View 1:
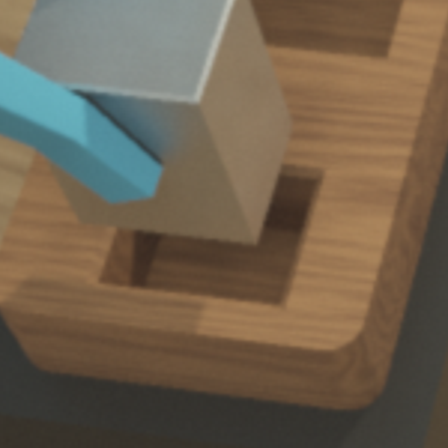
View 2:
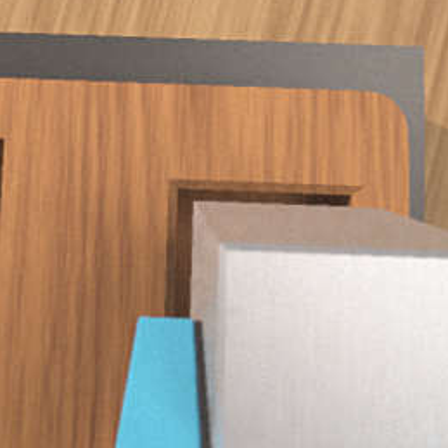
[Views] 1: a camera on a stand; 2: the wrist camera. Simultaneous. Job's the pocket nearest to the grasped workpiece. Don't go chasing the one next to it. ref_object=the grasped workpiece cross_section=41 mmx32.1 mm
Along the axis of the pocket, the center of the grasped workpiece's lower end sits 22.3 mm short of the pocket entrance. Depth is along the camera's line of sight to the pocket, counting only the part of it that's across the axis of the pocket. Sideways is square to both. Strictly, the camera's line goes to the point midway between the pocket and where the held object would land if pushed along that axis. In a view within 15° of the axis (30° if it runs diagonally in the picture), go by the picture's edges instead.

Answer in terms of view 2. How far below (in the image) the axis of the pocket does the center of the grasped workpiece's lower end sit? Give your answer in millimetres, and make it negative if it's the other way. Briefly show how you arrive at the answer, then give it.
Leading end at [284, 326], pocket at [264, 306]
Gap along the axis ≈ 22.3 mm
Pushed straight in, it lands at [266, 300]
Its miss has a component of 6.0 px up in the image
Scale that way ≈ 5.25 px/mm
Offset = 6.0 / 5.25 = 1.1 mm
So: -1.1
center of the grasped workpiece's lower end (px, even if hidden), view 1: [188, 175]
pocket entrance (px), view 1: [207, 226]
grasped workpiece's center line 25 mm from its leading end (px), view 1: [160, 111]
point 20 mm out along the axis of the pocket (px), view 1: [186, 179]
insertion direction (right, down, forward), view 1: [0.05, 0.51, 0.86]
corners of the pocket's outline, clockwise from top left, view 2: [178, 189], [354, 195], [353, 428], [171, 420]
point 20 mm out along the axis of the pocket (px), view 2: [280, 330]
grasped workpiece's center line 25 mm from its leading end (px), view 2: [312, 368]
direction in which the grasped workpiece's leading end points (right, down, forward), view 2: [0.02, 0.12, 0.99]
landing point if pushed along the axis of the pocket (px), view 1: [211, 227]
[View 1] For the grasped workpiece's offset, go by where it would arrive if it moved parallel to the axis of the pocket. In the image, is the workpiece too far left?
No
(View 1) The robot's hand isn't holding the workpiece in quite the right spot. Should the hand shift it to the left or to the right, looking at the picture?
It should shift it to the left.
